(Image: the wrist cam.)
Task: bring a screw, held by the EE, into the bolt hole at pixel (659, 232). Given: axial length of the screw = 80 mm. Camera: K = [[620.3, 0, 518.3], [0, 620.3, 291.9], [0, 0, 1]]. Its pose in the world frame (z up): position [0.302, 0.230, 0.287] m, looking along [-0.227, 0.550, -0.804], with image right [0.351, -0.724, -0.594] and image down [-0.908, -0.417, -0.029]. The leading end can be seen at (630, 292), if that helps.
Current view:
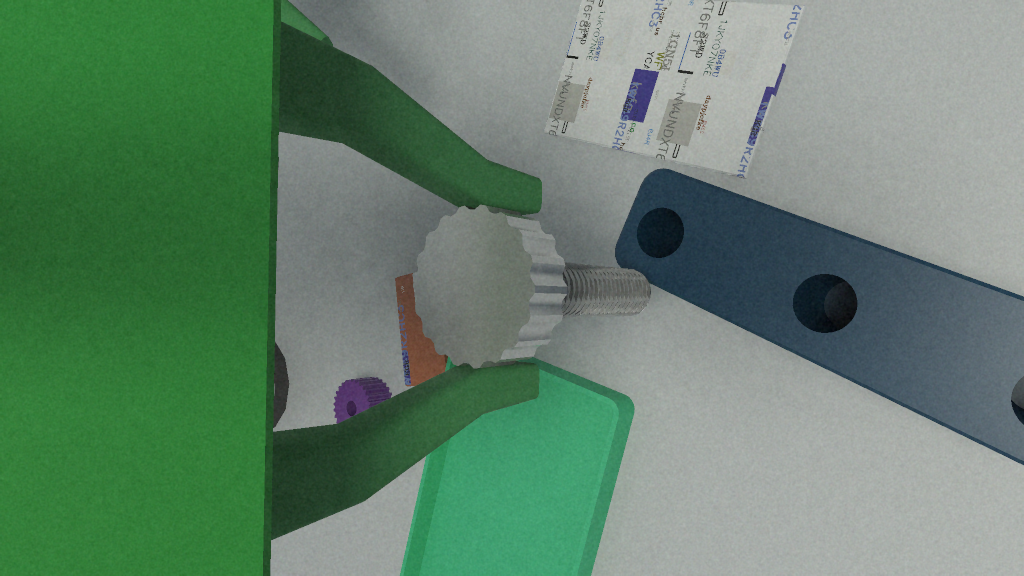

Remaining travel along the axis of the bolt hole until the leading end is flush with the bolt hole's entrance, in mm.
6.7 mm
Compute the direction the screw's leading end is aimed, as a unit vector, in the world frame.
[0.02, -0.02, -1.00]
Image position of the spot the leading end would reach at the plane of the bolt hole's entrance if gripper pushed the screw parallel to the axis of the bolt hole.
(639, 292)
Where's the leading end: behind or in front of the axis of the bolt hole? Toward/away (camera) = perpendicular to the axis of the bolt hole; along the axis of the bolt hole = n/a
behind
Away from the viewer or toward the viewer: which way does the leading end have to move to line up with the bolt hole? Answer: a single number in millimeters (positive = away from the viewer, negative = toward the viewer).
-3.7
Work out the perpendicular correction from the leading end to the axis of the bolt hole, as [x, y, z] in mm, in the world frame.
[21.6, 1.8, 0.0]
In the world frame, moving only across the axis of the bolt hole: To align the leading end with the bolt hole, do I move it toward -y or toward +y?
+y
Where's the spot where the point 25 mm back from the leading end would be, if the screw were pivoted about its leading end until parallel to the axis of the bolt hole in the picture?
(593, 290)
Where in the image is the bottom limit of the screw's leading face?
(627, 313)
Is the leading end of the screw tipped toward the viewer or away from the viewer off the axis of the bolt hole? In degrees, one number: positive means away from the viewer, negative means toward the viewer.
-1
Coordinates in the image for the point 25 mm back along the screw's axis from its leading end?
(591, 290)
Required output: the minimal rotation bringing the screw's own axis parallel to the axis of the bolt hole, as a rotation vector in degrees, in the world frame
[1, 1, 0]
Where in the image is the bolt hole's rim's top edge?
(664, 207)
